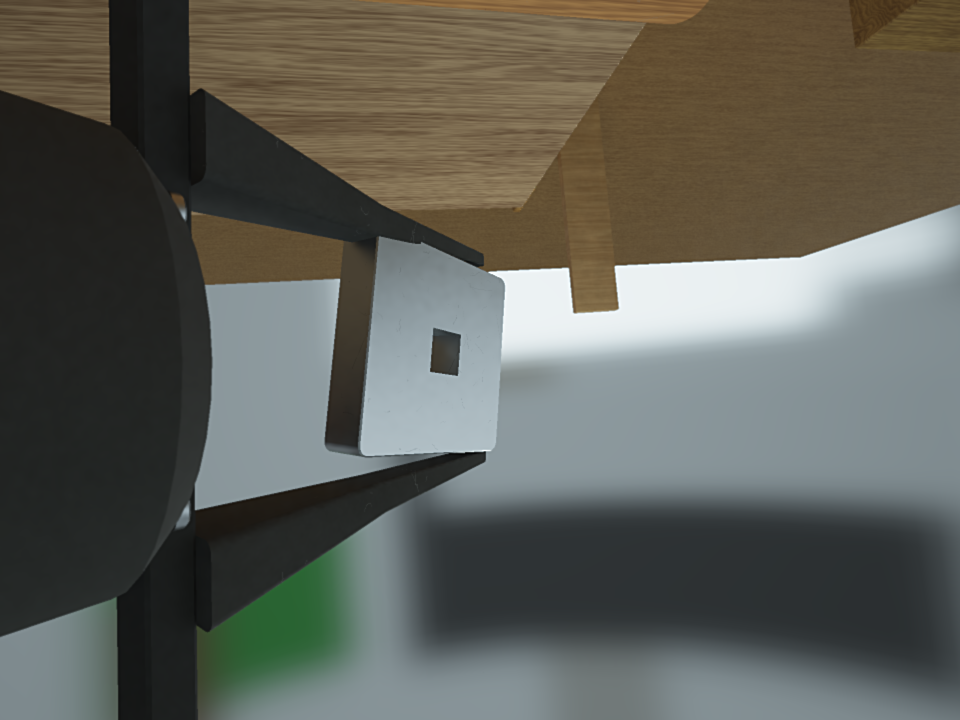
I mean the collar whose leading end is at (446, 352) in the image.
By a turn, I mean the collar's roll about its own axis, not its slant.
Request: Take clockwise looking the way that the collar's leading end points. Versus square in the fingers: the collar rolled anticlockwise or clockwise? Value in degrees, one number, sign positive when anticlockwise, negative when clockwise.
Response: 7.4
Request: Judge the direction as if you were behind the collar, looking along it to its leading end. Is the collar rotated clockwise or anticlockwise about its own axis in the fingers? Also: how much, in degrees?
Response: anticlockwise, 7.4°
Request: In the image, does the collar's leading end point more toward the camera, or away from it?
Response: toward
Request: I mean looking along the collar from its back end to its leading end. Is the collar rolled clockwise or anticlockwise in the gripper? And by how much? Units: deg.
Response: anticlockwise, 7.4°
